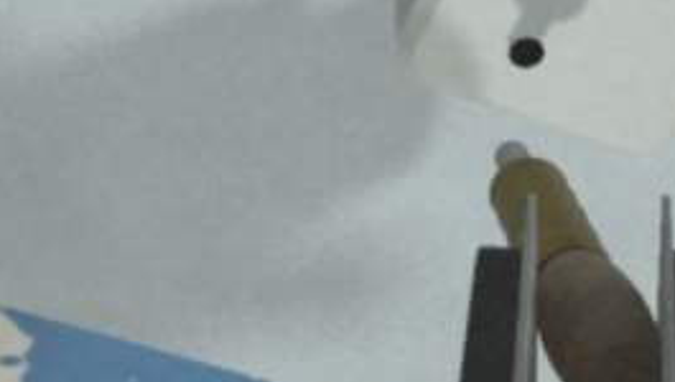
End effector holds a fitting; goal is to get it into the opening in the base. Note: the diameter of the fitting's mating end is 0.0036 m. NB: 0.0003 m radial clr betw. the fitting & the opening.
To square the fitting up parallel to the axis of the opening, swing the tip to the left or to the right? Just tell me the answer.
right
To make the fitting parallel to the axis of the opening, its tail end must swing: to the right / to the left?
left
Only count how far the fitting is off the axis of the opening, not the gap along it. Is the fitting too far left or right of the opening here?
left
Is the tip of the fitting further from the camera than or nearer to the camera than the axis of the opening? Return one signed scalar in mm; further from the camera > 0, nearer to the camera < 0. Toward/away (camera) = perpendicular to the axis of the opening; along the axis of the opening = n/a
3
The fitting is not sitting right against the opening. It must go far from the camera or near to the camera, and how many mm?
Near to the camera, by 3 mm.
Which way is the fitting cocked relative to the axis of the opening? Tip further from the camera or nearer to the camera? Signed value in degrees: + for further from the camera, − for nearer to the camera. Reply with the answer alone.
14
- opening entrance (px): (526, 52)
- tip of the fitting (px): (510, 156)
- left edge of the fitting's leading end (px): (493, 159)
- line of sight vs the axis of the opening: 33°
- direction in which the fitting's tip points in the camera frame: [-0.22, -0.29, 0.93]
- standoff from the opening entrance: 14 mm
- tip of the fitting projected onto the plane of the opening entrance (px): (502, 81)
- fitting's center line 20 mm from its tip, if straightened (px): (524, 283)
